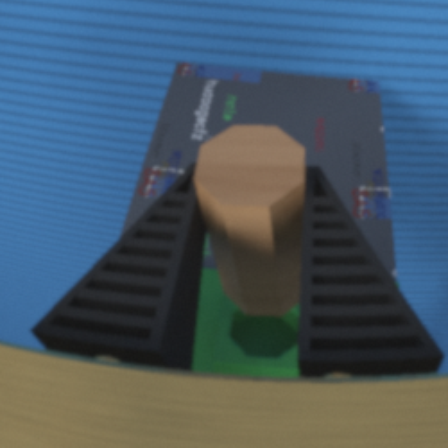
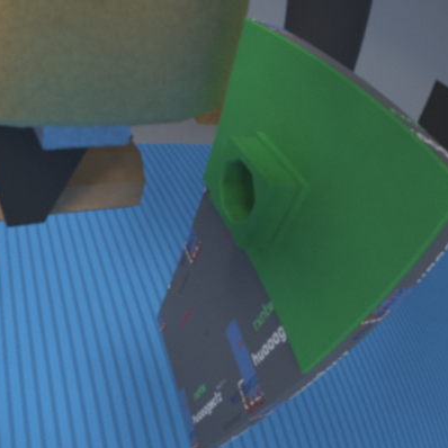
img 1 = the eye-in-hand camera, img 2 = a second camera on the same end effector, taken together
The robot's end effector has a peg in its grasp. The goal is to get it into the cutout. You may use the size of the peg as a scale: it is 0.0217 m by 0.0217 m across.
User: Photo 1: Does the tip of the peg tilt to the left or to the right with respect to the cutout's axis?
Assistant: Right
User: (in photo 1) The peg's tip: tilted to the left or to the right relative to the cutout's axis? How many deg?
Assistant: 5.7 degrees right
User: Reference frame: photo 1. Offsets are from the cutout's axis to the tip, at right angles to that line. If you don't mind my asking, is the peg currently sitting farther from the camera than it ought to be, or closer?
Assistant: closer
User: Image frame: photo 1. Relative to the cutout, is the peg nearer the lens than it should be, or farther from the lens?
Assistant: Nearer
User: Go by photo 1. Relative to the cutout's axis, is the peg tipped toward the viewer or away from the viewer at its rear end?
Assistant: Toward
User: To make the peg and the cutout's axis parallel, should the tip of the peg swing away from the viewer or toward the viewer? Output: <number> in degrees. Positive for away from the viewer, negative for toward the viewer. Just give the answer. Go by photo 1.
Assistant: -2.4
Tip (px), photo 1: (266,279)
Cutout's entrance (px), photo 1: (265,326)
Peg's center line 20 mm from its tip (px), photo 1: (260,238)
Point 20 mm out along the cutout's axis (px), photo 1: (266,297)
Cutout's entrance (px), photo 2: (235,191)
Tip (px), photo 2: (129,173)
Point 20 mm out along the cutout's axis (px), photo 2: (189,191)
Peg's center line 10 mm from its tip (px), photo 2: (100,174)
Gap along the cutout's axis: 44 mm
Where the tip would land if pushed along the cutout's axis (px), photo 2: (242,173)
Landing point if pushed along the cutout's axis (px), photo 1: (263,348)
